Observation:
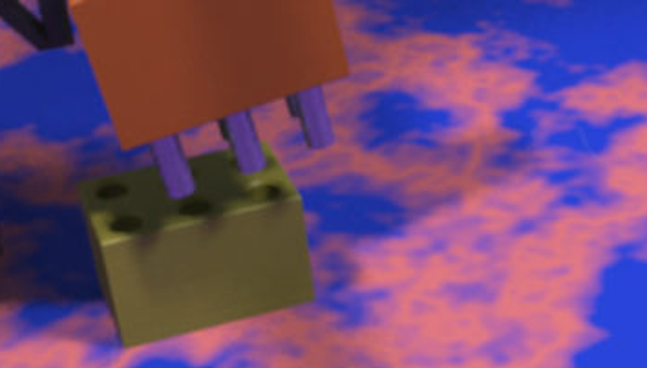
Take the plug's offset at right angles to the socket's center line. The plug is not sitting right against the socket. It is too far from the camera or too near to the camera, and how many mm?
Too near to the camera, by 8 mm.
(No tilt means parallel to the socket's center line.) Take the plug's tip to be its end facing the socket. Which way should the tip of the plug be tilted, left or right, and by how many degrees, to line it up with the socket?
Left, 7.8 degrees
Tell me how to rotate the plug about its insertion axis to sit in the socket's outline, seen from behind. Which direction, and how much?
Counterclockwise, 2.2 degrees
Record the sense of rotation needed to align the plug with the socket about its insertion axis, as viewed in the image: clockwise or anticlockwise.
anticlockwise
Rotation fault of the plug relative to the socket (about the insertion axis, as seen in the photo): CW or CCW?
CW
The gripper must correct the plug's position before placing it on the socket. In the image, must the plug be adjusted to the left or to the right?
To the left
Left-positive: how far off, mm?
-10 mm
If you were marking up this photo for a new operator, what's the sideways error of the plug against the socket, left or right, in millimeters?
Right, 10 mm
